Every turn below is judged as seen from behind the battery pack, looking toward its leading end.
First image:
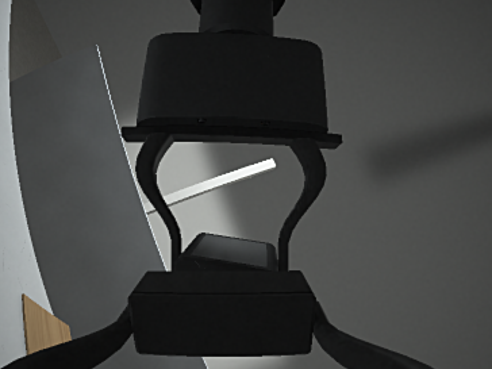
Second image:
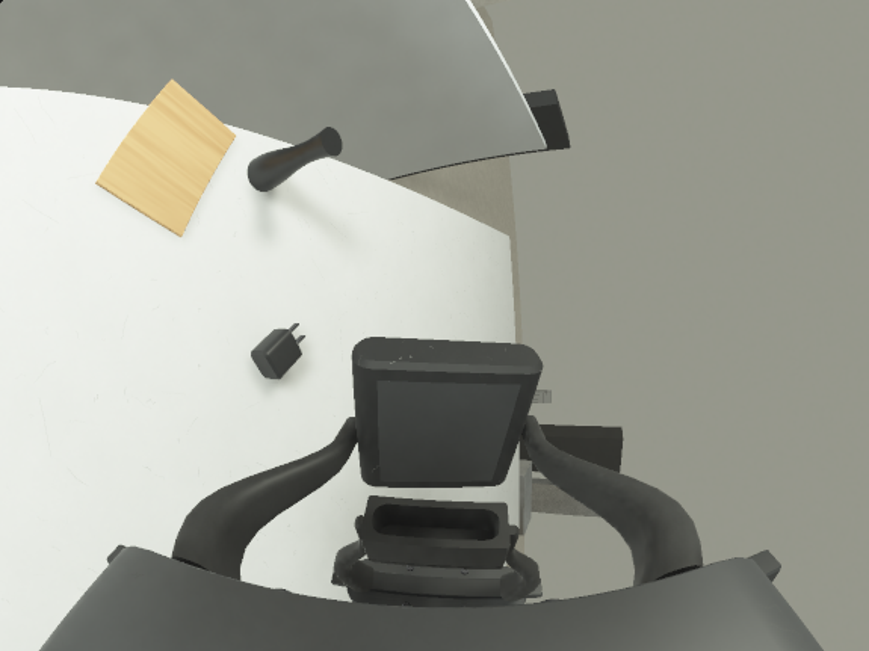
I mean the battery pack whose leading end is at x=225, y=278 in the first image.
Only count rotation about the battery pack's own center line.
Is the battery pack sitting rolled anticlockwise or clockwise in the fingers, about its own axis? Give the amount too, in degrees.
anticlockwise, 6°
